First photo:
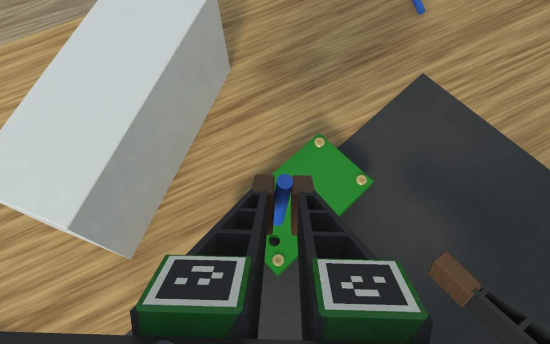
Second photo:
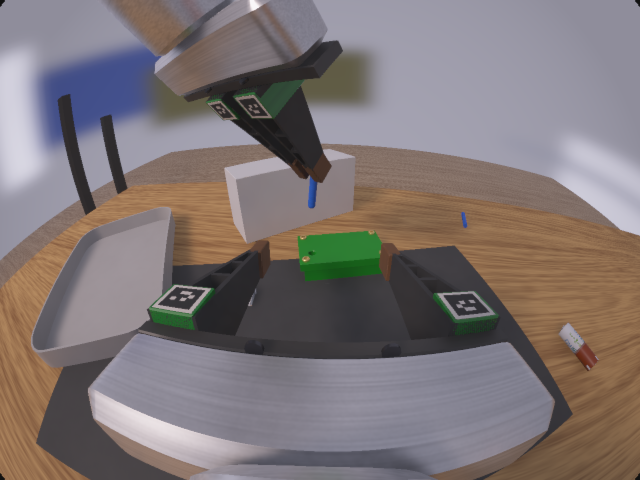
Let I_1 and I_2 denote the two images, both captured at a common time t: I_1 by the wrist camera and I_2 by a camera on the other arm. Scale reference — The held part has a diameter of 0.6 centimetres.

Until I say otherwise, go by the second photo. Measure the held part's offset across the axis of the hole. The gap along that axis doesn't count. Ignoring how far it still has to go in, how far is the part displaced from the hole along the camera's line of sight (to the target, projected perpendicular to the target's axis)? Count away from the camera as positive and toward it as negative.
-2.0 mm
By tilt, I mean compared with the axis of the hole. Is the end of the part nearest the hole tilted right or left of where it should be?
left
